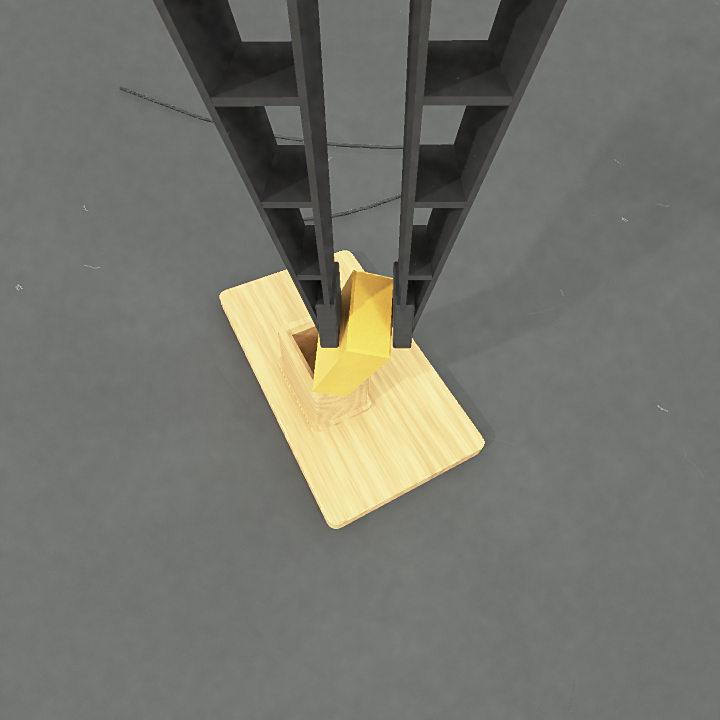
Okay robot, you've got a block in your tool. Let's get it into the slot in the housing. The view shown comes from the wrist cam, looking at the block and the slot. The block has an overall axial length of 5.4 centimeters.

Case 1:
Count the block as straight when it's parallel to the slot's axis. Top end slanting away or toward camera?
toward

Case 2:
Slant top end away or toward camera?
away

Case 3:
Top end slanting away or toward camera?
toward

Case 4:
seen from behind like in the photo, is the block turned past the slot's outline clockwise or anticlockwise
clockwise

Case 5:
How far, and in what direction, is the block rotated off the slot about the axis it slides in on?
30 degrees clockwise

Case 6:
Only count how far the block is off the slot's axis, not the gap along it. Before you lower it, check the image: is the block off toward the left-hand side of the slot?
No

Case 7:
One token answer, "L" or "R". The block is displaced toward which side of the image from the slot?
R

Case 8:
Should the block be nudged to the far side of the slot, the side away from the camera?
Yes

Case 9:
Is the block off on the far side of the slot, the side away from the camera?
No

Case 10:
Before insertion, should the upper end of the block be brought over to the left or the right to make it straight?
left

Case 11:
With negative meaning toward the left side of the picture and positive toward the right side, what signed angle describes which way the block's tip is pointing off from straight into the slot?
-13°
